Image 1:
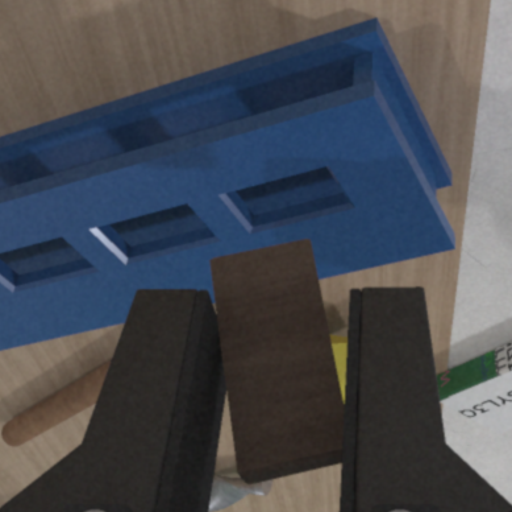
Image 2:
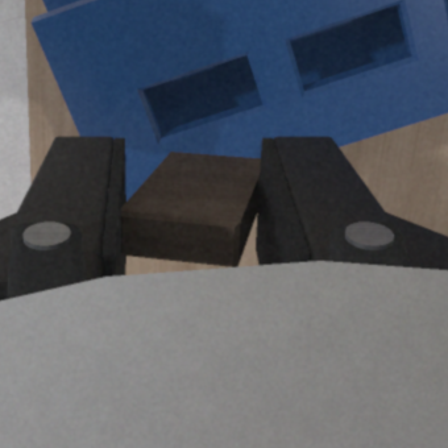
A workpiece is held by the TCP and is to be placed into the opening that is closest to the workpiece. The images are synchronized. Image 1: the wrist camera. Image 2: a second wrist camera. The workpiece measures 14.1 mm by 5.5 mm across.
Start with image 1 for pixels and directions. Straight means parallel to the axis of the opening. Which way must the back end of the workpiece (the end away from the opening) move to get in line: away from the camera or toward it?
Toward it

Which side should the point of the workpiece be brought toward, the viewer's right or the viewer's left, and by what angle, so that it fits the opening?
The viewer's right, 15.3°

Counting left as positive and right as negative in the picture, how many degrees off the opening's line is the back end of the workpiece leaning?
-15.3°

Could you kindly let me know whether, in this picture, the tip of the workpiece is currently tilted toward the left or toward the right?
The tip is tilted toward the left.

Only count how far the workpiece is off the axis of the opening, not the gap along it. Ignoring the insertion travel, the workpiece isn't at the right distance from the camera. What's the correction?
Move it farther from the camera.

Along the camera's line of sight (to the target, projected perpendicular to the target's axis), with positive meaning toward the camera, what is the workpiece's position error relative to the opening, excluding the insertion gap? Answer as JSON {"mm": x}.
{"mm": 5.3}

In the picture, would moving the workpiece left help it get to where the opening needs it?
No

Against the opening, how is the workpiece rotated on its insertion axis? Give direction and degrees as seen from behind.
Clockwise 19.6°

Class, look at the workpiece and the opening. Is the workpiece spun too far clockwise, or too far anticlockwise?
clockwise

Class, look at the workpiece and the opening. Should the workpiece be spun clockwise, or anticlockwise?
anticlockwise
